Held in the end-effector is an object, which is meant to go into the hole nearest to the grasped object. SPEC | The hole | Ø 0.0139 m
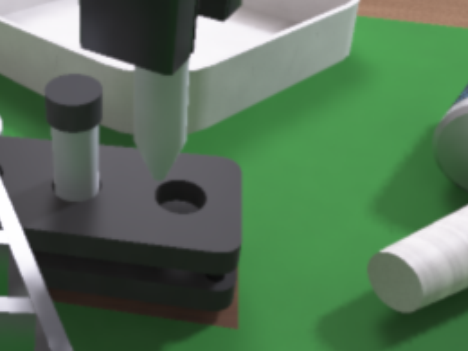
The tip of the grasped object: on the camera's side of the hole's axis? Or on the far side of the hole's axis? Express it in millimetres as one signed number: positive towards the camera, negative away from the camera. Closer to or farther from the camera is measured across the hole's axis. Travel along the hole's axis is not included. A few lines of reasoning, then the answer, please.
Tip at [158, 177], hole at [180, 196]
Gap along the axis ≈ 15.6 mm
Pushed straight in, it lands at [156, 223]
Its miss has a component of 29.7 px towards the camera
Scale that way ≈ 2.58 px/mm
Offset = 29.7 / 2.58 = 11.5 mm
Answer: 11.5
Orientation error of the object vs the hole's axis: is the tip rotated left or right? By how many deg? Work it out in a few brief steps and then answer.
Tip at [158, 177]
20 mm back along its center line: [160, 105]
If it were straight, that would be at [162, 109]
The difference has a component of 2.2 px left
At about 4.41 px/mm, that's 2.2 / 4.41 = 0.5 mm
Its rear end leans asin(0.5 / 20) = 1° that way, so its tip points right
Answer: Right, 1°
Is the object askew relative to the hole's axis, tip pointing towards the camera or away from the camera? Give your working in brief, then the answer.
If it were straight, the object would be seen about 50° from end-on
It's seen about 56° from end-on
Its rear end leans 56 - 50 = 6° away from the camera, so its tip points towards the camera
Answer: Towards
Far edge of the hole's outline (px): [181, 179]
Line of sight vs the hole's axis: 49°
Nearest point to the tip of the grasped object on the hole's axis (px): [183, 150]
